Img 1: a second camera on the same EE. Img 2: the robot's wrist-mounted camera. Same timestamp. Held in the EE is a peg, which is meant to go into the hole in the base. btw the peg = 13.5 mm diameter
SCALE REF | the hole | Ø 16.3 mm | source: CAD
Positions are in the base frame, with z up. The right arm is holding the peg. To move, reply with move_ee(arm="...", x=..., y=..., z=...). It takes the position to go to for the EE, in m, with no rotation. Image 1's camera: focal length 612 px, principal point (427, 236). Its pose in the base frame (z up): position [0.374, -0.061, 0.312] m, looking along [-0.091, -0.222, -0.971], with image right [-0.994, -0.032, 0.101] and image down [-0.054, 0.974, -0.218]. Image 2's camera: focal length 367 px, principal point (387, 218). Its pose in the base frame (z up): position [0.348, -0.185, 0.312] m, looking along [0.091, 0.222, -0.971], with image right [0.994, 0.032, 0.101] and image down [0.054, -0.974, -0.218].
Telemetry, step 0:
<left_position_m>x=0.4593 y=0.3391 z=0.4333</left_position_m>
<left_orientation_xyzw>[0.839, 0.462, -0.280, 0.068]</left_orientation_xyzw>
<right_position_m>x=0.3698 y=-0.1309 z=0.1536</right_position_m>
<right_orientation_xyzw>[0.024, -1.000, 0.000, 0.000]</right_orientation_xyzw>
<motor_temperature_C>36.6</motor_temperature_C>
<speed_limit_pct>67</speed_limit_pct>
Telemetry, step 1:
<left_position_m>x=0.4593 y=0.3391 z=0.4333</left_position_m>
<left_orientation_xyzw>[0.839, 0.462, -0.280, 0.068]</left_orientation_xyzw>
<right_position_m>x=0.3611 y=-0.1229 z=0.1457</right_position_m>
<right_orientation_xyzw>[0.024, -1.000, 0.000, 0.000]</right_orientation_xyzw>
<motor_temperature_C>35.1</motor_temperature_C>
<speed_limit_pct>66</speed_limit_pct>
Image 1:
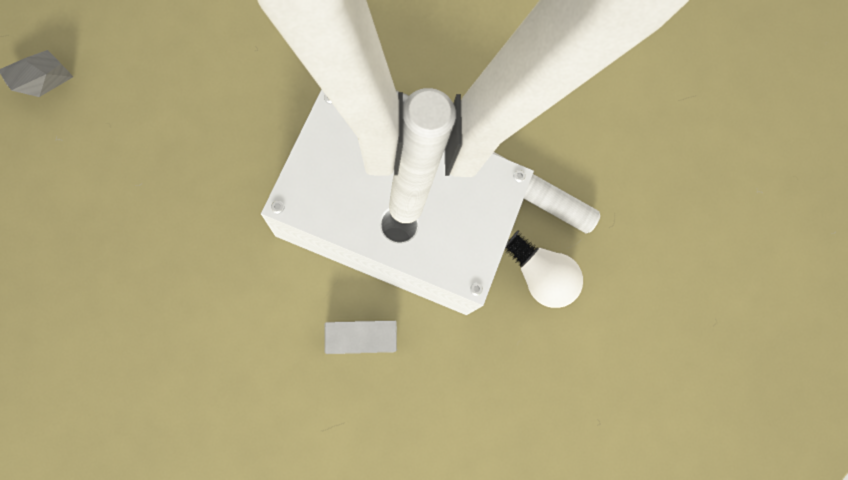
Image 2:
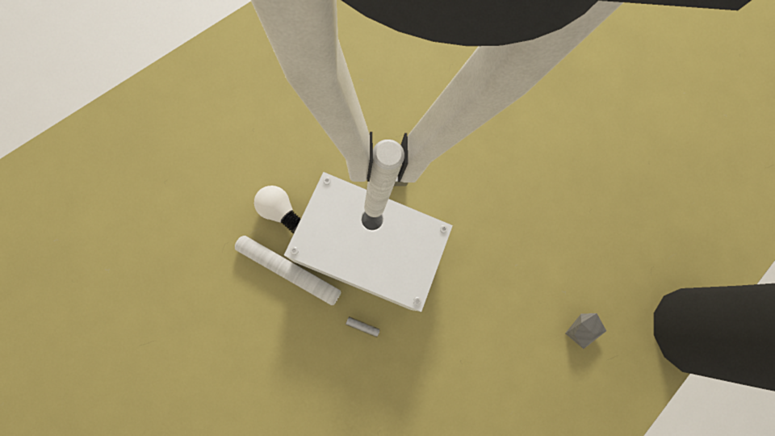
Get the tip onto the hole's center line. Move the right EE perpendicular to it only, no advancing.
move_ee(arm="right", x=0.3618, y=-0.1238, z=0.1457)

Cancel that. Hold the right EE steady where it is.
move_ee(arm="right", x=0.3611, y=-0.1229, z=0.1457)

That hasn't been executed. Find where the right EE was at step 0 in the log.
x=0.3698 y=-0.1309 z=0.1536

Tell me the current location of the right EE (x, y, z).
x=0.3611 y=-0.1229 z=0.1457
